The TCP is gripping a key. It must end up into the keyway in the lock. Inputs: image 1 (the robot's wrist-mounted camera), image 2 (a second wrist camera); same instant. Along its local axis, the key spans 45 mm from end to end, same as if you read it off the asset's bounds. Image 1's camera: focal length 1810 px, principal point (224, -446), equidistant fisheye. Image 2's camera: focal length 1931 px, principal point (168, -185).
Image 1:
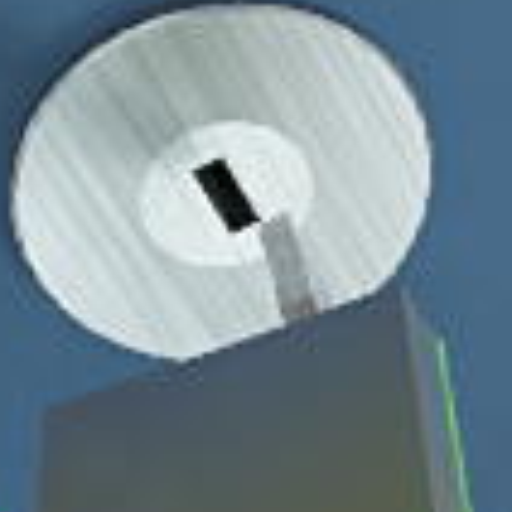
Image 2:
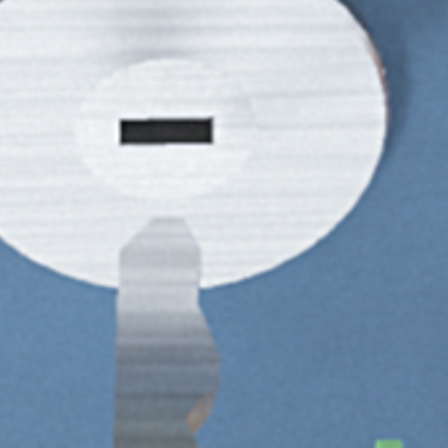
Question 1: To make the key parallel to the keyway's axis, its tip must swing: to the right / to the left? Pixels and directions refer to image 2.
left
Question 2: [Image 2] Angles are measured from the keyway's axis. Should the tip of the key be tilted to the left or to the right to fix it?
The tip should be tilted to the left.
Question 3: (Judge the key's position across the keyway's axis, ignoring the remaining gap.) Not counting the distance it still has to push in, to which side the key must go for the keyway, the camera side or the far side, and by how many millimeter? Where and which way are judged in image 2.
To the camera side, 2.9 mm.
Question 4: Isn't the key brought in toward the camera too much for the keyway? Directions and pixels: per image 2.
No
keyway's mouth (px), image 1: (226, 195)
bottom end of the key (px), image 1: (279, 226)
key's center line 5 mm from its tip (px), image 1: (293, 268)
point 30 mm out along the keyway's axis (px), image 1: (306, 462)
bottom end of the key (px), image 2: (168, 229)
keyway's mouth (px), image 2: (166, 131)
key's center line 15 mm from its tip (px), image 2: (168, 407)
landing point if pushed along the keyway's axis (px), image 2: (165, 163)
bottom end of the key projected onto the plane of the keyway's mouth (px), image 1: (263, 178)
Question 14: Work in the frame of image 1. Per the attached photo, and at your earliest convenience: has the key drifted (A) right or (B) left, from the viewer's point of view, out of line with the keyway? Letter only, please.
A
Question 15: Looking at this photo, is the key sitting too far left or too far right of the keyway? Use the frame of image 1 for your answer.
It's sitting too far right.
